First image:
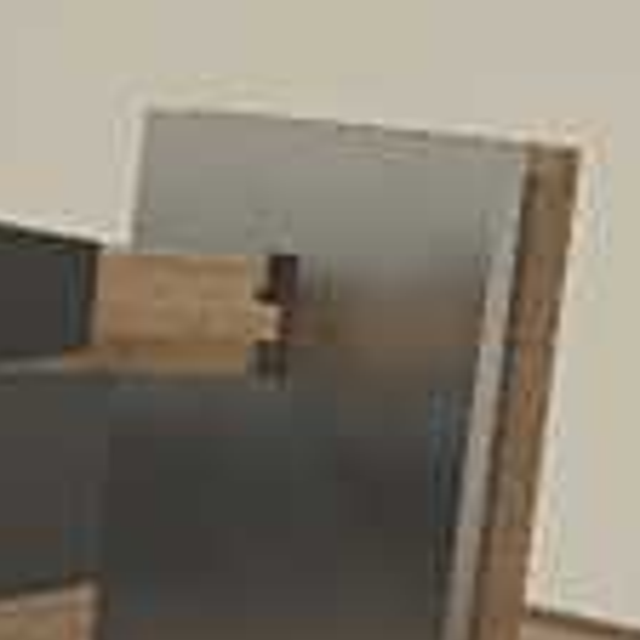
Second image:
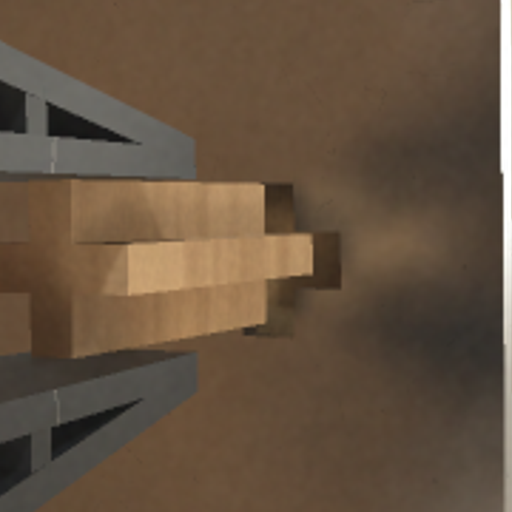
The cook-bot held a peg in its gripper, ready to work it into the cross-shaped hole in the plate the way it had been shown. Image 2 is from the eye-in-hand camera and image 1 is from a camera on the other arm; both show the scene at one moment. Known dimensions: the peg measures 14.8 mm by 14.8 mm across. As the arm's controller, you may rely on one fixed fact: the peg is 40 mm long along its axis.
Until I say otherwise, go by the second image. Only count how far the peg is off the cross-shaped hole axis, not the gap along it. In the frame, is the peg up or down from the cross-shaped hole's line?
It's up from the line in the frame.
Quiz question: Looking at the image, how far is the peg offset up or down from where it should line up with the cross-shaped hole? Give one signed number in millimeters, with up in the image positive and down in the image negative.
+0.9 mm
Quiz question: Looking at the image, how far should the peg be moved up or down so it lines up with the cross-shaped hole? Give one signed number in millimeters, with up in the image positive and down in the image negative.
-0.9 mm
